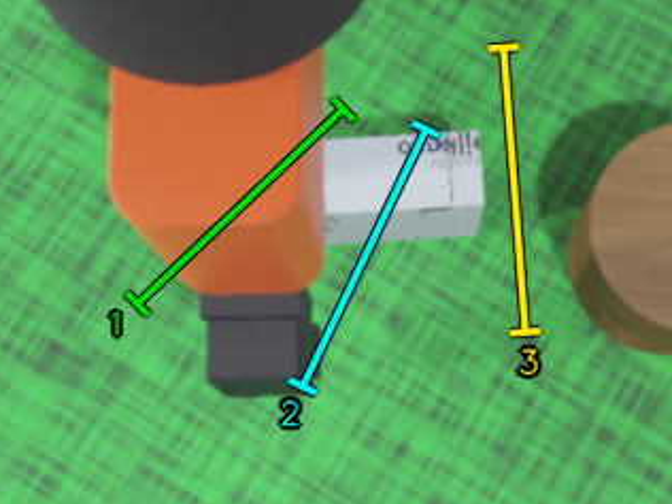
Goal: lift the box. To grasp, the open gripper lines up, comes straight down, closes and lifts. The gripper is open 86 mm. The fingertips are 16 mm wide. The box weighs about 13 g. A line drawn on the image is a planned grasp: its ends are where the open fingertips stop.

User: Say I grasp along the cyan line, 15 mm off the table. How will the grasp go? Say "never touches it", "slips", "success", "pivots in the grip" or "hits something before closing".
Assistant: success
